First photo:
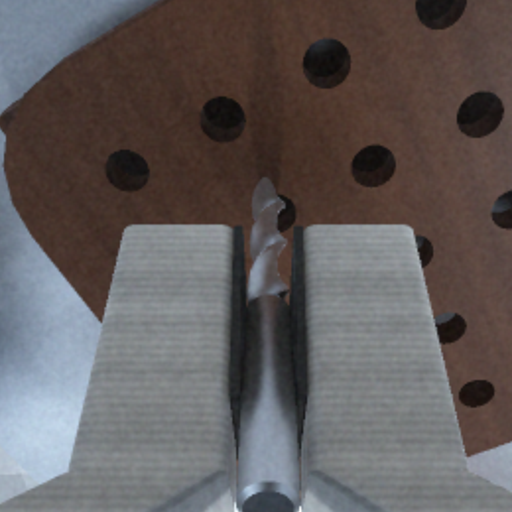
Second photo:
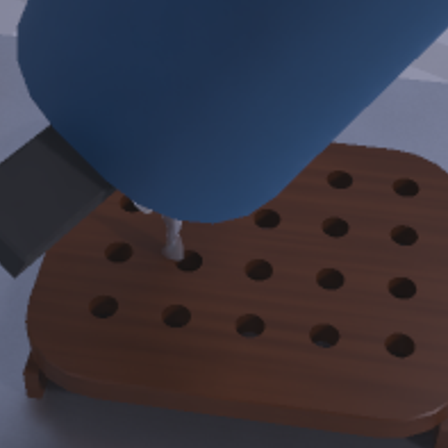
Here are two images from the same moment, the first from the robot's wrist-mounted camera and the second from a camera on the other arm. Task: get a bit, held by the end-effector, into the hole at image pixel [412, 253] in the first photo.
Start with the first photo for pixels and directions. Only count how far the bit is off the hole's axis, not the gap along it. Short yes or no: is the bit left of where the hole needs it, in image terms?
Yes
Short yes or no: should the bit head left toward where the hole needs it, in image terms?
No
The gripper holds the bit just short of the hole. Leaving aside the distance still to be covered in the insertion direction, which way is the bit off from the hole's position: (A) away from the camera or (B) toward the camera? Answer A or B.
B
